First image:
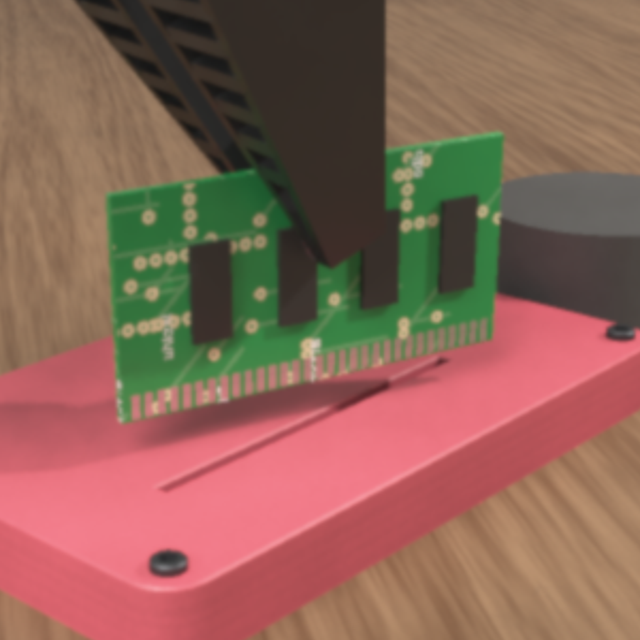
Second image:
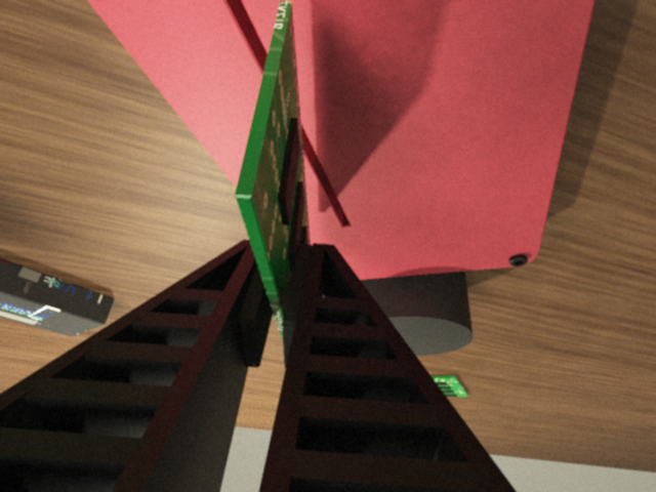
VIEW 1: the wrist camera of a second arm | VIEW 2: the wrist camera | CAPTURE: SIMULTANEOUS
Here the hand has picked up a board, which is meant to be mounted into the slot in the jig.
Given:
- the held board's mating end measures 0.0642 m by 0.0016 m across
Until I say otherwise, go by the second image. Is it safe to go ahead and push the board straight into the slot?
Not yet. Roll the board 18° counterclockwise, as seen from its rear end. Then guide it straight in.
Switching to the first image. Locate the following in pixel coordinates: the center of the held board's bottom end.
[316, 378]
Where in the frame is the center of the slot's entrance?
[315, 417]
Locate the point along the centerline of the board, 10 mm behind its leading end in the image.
[316, 315]
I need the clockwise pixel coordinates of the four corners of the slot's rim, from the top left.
[157, 485], [436, 357], [447, 360], [169, 490]
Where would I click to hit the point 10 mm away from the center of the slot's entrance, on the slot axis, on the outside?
[315, 356]
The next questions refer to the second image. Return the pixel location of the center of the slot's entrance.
[304, 142]
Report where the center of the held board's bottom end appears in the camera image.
[300, 165]
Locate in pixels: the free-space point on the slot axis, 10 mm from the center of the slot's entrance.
[299, 178]
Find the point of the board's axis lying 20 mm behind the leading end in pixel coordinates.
[289, 250]
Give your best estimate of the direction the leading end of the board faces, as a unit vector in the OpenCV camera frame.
[0.07, -0.86, 0.51]
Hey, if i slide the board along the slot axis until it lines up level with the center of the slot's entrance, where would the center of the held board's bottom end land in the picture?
[303, 142]
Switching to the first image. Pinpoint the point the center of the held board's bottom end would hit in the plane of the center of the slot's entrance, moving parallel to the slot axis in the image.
[315, 417]
